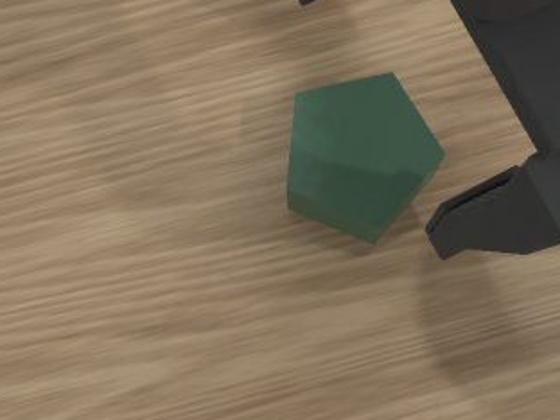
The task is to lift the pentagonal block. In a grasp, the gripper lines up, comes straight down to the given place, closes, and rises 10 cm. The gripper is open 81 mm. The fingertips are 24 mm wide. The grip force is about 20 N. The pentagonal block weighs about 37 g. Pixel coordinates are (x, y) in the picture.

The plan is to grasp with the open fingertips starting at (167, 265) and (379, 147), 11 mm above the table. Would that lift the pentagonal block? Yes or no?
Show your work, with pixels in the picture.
Way in: a finger hits the pentagonal block at (369, 101).
Answer: No
